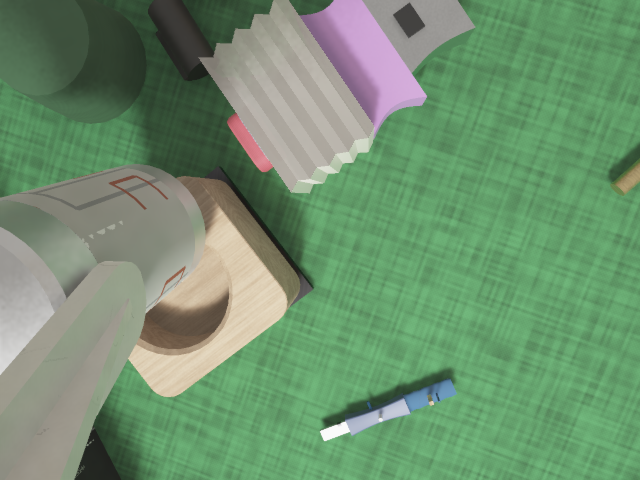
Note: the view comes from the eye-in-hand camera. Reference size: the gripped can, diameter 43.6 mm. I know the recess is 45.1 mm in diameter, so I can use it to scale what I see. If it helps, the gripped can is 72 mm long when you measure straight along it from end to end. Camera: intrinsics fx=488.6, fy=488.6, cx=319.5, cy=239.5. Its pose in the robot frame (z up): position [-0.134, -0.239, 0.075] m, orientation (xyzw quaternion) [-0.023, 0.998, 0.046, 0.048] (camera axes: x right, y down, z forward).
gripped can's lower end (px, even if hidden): [146, 227]
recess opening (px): [168, 291]
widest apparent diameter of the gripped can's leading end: 118 px
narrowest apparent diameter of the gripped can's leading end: 101 px
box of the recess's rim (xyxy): [110, 231, 227, 350]
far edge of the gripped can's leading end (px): [98, 241]
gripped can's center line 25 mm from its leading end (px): [104, 249]
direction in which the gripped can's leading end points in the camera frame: [0.16, -0.29, 0.94]
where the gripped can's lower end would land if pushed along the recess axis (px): [162, 224]
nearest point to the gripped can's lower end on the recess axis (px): [153, 298]
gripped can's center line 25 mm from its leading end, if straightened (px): [108, 232]

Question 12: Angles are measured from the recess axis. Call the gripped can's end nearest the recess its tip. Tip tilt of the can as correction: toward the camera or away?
As correction, the tip should be tilted 7° away from the camera.

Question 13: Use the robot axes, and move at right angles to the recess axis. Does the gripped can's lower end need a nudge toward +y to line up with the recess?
yes

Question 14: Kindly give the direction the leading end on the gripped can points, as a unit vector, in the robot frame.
[-0.06, -0.20, -0.98]

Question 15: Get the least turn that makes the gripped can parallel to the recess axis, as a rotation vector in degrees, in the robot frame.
[12, -3, 0]

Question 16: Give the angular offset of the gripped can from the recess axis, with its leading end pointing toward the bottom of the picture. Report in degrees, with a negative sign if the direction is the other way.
-10
